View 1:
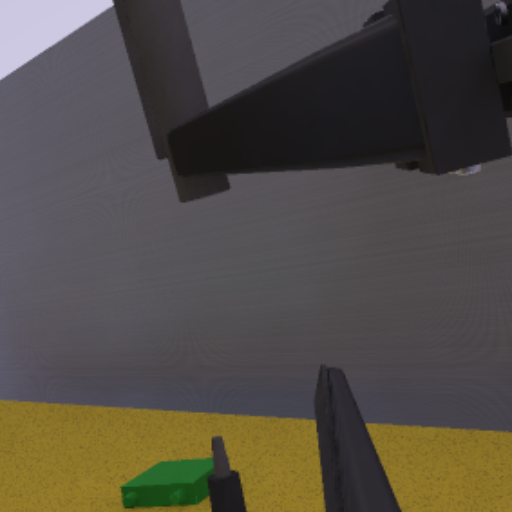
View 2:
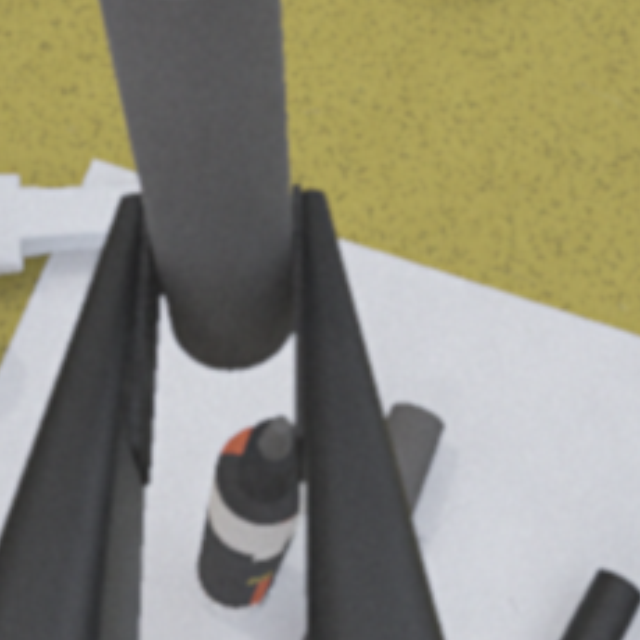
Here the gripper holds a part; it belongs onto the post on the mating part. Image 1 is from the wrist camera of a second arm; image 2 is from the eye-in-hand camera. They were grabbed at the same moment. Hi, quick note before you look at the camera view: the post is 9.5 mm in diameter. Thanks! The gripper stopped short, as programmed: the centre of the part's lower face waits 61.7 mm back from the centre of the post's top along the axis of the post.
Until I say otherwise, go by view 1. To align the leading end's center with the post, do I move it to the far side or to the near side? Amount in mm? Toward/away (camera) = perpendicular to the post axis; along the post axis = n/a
11.1 mm to the far side
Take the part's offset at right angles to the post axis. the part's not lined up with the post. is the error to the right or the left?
to the right
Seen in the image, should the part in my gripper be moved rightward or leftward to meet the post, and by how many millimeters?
Leftward, 7.4 mm
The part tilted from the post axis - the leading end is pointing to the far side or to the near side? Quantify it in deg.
7 degrees to the far side
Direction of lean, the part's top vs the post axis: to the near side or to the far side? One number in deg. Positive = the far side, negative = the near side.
-7
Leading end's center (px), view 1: [205, 196]
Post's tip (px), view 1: [216, 437]
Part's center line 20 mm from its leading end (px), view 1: [183, 115]
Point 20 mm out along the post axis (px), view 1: [203, 362]
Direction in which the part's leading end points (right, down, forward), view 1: [0.26, 0.95, 0.18]
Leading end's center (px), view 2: [233, 314]
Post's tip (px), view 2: [280, 424]
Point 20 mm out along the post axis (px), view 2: [295, 377]
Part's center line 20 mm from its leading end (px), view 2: [219, 210]
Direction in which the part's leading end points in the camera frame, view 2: [0.00, 0.59, 0.81]
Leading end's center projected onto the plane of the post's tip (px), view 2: [205, 479]
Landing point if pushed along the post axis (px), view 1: [246, 441]
